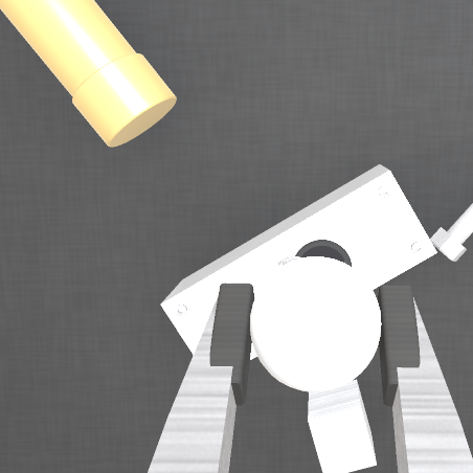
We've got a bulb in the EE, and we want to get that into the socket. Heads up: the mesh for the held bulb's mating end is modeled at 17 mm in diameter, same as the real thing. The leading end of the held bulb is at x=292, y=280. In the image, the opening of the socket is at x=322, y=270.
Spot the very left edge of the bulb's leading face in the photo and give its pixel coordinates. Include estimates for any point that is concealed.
x=269, y=280
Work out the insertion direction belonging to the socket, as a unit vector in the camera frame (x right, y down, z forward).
[-0.02, -0.12, 0.99]
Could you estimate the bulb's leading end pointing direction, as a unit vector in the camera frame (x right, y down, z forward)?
[-0.22, -0.12, 0.97]
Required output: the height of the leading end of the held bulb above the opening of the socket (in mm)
13 mm
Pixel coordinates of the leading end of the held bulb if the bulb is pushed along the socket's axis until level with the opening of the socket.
x=294, y=270
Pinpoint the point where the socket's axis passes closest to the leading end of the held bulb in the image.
x=322, y=280
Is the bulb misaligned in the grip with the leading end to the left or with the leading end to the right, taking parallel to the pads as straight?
left
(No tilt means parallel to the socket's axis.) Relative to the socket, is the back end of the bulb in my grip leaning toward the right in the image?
Yes
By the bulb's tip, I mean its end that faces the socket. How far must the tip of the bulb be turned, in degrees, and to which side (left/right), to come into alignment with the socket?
12 degrees, right
